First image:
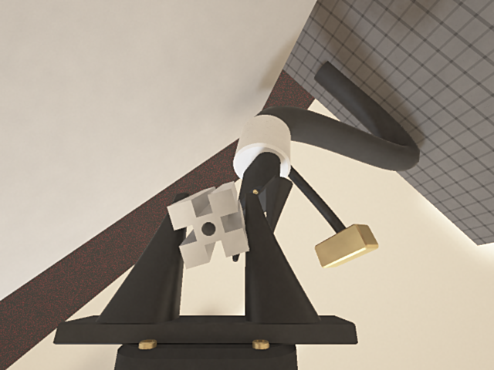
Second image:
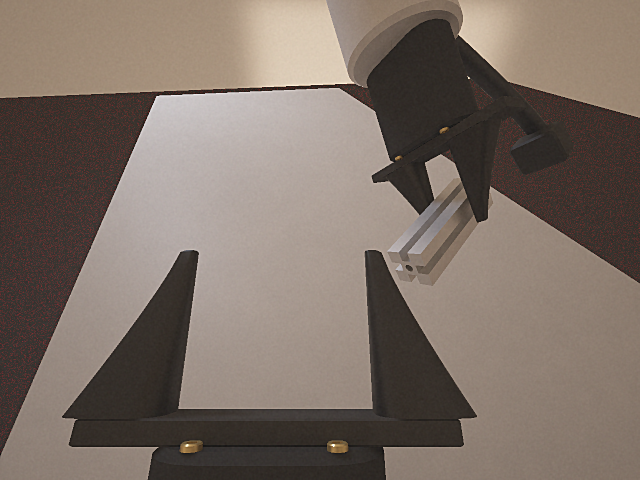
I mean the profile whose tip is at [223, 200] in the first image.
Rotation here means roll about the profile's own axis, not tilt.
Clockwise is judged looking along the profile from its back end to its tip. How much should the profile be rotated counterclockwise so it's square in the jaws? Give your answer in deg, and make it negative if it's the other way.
-16

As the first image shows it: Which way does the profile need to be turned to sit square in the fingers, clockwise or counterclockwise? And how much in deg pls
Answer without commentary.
16° clockwise

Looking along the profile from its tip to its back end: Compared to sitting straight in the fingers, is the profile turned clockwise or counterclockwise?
Clockwise

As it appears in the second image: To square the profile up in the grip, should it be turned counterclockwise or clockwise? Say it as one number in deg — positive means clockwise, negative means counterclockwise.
-16

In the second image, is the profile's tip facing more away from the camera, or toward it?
Toward
